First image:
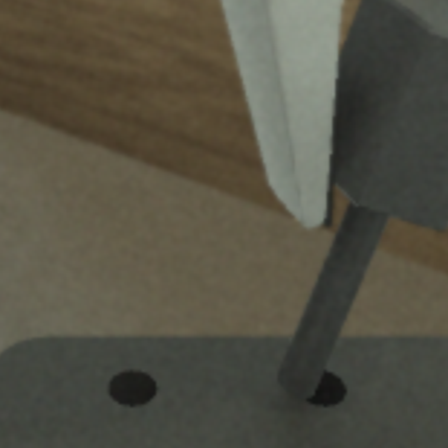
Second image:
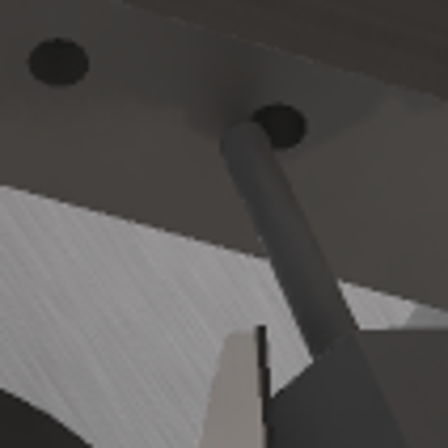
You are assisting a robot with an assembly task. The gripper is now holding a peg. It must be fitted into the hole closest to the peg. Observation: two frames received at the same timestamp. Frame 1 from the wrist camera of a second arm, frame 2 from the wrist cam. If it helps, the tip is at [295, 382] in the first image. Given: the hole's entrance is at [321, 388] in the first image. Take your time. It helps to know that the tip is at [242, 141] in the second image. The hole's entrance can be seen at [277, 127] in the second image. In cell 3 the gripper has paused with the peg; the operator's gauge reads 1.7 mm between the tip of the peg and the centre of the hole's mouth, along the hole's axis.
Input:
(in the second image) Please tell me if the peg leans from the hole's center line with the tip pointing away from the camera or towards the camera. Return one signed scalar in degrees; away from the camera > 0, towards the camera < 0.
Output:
-5
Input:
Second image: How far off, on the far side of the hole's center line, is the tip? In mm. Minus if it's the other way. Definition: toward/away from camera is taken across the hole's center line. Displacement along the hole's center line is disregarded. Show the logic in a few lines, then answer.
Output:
The second image: tip at [242, 141], hole at [277, 127]
The first image: tip at [295, 382], hole at [321, 388]
Let g be the gap along the axis, d the offset away from the second image's camera, and s the offset to the right in the second image
s ≈ -3.2 mm
In the second image it looks 0.9 mm out along the axis: 0.69 g + 0.72 d + 0.01 s = 0.9
In the first image it looks 0.2 mm out along the axis: 0.75 g - 0.54 d + 0.39 s = 0.2
Solving: g = 1.7 mm, d = -0.3 mm
Final answer: -0.3
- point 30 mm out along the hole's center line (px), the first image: [336, 146]
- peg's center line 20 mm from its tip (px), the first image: [362, 225]
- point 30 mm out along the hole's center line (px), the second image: [302, 431]
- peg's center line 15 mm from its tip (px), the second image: [307, 282]
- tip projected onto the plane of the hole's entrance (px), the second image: [241, 126]
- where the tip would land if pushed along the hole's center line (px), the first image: [295, 395]
